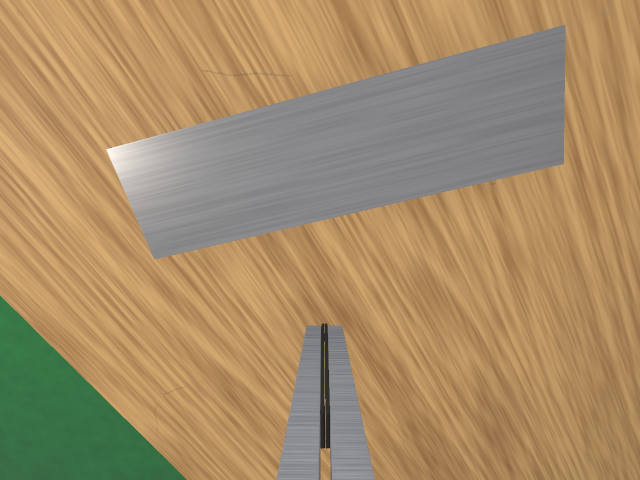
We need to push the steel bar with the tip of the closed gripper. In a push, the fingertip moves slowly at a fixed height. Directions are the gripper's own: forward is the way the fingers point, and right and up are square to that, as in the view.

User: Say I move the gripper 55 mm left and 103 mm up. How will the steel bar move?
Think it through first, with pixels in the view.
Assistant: The push goes from (324, 336) to (167, 87).
In the view, it goes mostly up.
The center of mass is at (333, 157).
The push's line passes left of the center of mass.
Pushing up, left of the center of mass, turns it clockwise.
Answer: It slides, and turns clockwise by about 40° (seen from above).

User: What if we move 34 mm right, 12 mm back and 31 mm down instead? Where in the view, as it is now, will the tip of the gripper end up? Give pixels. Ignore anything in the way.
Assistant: (400, 412)

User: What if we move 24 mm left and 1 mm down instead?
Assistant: (272, 339)
